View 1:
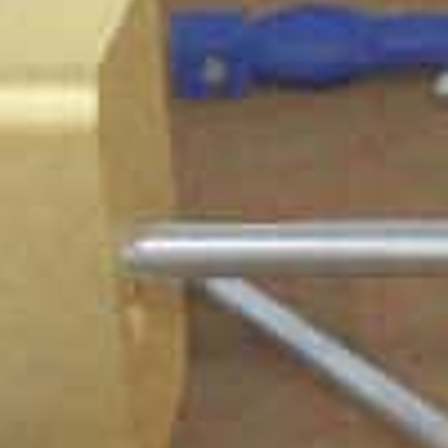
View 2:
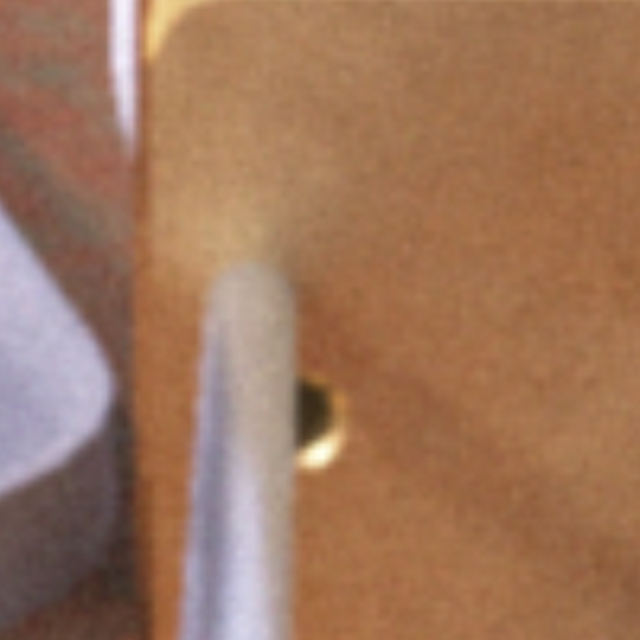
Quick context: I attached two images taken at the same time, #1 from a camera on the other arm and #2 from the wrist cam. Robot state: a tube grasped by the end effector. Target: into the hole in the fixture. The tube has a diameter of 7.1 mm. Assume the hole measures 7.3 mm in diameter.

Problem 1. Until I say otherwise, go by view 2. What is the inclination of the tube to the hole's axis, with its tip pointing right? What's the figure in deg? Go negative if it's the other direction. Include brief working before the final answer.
Tip at (251, 303)
30 mm back along its center line: (243, 475)
If it were straight, that would be at (257, 486)
The difference has a component of 13.4 px left
At about 14.06 px/mm, that's 13.4 / 14.06 = 1.0 mm
Its tail end leans asin(1.0 / 30) = 2° that way, so its tip points right
=> 2

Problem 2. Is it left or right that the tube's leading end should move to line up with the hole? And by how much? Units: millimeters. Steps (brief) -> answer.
Tip at (251, 303), hole at (293, 420)
Gap along the axis ≈ 0.3 mm
Pushed straight in, it lands at (251, 301)
Its miss has a component of 36.4 px left
Scale that way ≈ 12.38 px/mm
Offset = 36.4 / 12.38 = 2.9 mm
=> Right, 2.9 mm

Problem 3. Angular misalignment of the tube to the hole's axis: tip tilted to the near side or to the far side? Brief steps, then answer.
Tip at (251, 303)
30 mm back along its center line: (243, 475)
If it were straight, that would be at (257, 486)
The difference has a component of 11.2 px to the near side
At about 12.29 px/mm, that's 11.2 / 12.29 = 0.9 mm
Its tail end leans asin(0.9 / 30) = 2° that way, so its tip points to the far side
=> Far side

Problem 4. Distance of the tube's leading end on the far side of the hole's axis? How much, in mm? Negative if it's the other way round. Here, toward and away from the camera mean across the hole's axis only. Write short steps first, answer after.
View 2: tip at (251, 303), hole at (293, 420)
View 1: tip at (127, 251), hole at (136, 311)
Let g be the gap along the axis, d the offset away from view 2's camera, and s the offset to the right in view 2
s ≈ -2.9 mm
In view 2 it looks -9.5 mm out along the axis: 0.47 g + 0.88 d + 0.01 s = -9.5
In view 1 it looks -1.2 mm out along the axis: 0.98 g + 0.1 d + 0.16 s = -1.2
Solving: g = 0.4 mm, d = -11.0 mm
=> -11.0

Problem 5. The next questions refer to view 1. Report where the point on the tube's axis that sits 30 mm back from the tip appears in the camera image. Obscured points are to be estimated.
(359, 250)

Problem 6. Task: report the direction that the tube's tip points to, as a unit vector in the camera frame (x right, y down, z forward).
[-0.99, -0.01, 0.13]

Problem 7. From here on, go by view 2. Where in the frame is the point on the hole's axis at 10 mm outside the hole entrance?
(296, 480)

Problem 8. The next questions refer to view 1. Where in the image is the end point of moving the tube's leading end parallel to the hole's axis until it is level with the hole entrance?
(124, 251)

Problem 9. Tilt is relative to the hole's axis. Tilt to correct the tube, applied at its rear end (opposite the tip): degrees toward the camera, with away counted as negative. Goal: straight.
-2°

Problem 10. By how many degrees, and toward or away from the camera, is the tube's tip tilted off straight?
2 degrees, away from the camera.
